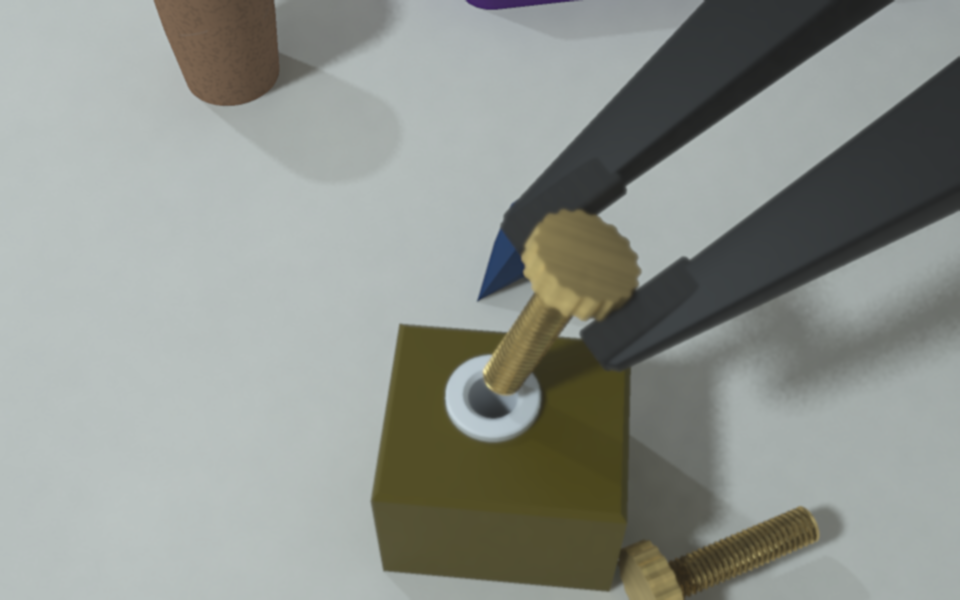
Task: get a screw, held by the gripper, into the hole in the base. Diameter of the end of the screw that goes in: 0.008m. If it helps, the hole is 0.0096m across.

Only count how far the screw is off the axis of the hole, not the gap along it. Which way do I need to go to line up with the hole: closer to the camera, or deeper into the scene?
Closer to the camera.

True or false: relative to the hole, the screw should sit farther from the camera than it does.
False

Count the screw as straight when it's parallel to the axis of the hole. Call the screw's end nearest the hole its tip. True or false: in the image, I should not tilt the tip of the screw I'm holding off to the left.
True

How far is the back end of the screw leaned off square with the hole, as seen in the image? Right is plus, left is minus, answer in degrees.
21°

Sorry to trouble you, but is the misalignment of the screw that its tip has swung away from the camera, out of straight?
No

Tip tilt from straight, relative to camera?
4° toward the camera.

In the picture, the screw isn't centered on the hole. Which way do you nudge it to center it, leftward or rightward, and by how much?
Leftward, 1 mm

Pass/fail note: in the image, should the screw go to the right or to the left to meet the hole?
To the left
